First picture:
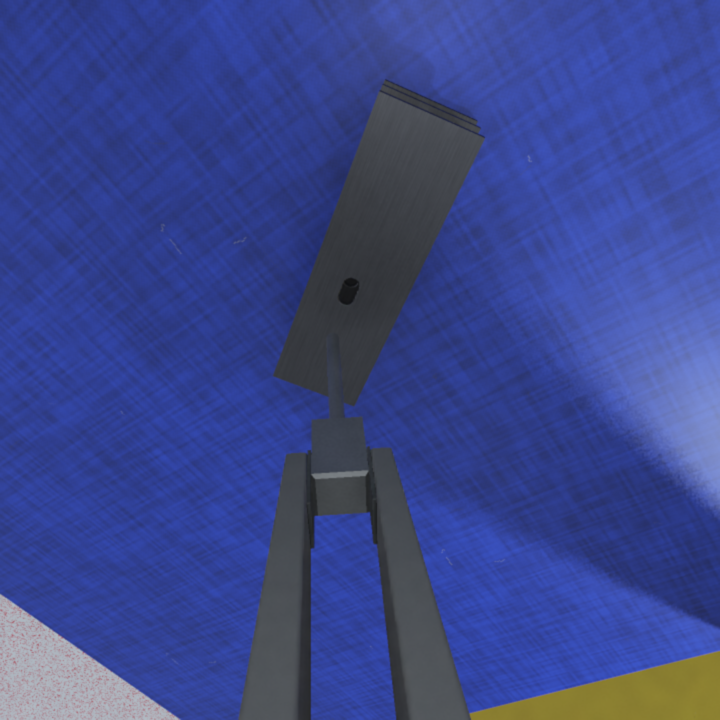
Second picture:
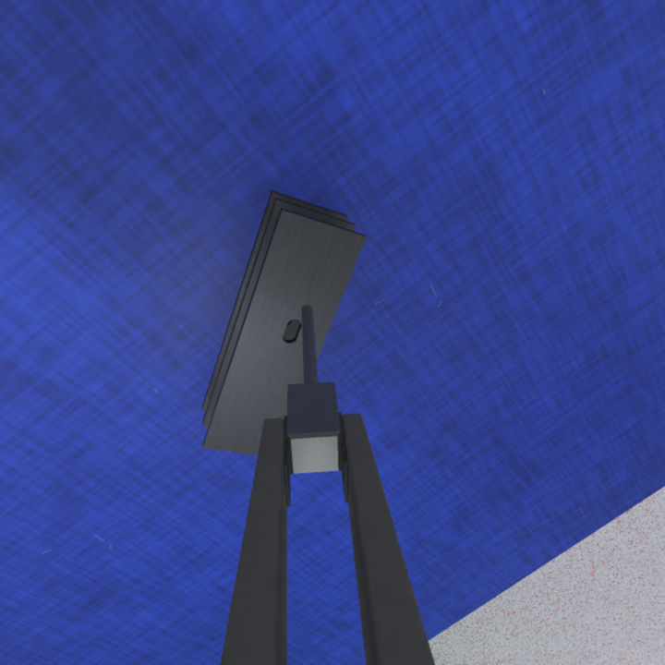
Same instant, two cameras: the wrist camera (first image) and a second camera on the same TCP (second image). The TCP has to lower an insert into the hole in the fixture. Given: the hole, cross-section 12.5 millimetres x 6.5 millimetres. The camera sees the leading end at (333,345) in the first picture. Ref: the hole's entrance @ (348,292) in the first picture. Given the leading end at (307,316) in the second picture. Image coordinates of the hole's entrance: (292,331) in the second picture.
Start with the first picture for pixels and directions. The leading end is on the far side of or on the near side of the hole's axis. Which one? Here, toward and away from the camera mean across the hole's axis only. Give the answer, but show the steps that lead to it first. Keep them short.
The first picture: leading end at (333,345), hole at (348,292)
The second picture: leading end at (307,316), hole at (292,331)
Let g be the gap along the axis, d the offset away from the first picture's camera, and s the offset to the right in the first picture
s ≈ -0.7 mm
In the first picture it looks 22.0 mm out along the axis: 0.44 g + 0.9 d = 22.0
In the second picture it looks -4.2 mm out along the axis: 0.48 g - 0.77 d - 0.42 s = -4.2
Solving: g = 16.7 mm, d = 16.3 mm
Answer: far side
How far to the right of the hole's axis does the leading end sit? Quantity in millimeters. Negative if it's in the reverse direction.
-0.7
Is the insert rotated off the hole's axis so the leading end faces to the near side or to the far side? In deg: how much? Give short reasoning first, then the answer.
If it were straight, the insert would be seen about 31° from end-on
It's seen about 28° from end-on
Its rear end leans 31 - 28 = 3° to the near side, so its leading end points to the far side
Answer: far side, 3 deg
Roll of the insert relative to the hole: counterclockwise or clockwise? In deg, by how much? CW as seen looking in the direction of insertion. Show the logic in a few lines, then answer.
Across its leading end, its midline runs from (326,345) to (339,344)
Matched to the hole, that would run from (327,343) to (338,346)
So it's rolled about 23° counterclockwise
Answer: counterclockwise, 23 deg
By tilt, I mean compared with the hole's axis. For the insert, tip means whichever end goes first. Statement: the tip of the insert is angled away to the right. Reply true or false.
false
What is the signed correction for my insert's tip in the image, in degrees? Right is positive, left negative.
8°
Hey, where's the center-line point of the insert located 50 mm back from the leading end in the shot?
(337,418)
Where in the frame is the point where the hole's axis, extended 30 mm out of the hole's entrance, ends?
(339,326)
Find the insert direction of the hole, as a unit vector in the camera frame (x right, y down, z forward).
[0.09, -0.53, 0.85]
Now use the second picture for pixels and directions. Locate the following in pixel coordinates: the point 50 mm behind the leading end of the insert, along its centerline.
(311,383)
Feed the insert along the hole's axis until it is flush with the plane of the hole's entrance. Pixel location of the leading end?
(300,300)
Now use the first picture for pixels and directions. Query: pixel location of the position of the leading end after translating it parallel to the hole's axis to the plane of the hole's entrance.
(338,325)
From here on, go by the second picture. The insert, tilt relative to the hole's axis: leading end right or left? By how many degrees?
right, 9 deg
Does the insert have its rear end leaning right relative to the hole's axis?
no
